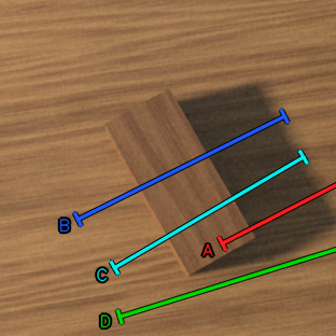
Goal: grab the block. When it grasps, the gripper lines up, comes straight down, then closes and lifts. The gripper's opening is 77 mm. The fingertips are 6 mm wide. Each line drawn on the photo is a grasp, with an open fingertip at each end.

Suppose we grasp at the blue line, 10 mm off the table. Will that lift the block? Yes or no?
Yes
